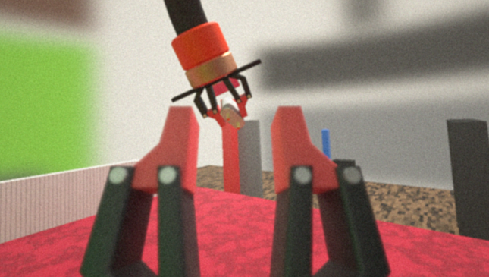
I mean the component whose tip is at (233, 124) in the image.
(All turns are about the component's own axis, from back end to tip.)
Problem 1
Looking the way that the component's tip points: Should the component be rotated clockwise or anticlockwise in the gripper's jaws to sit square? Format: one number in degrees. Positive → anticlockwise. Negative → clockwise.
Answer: 21.6

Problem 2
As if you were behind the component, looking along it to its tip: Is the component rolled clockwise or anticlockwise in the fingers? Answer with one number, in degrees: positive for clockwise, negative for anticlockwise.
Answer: 21.6

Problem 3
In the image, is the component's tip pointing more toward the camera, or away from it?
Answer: toward

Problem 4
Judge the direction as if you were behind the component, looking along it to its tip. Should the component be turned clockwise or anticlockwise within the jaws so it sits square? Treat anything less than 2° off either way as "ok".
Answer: anticlockwise
